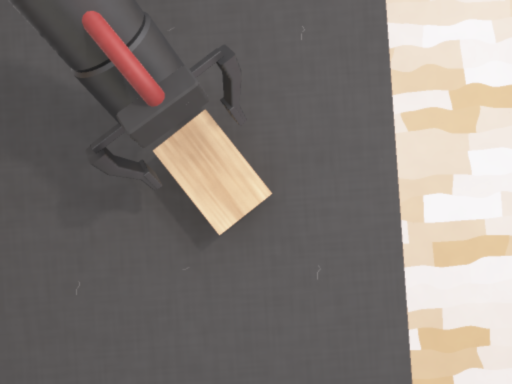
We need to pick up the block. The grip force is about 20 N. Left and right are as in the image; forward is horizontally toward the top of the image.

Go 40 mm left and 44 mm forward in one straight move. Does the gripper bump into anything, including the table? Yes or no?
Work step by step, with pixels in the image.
Path of the gripper's tip: (197, 150) to (153, 101)
Height above the table: 48 mm to 48 mm
Nothing is in the way.
Answer: No
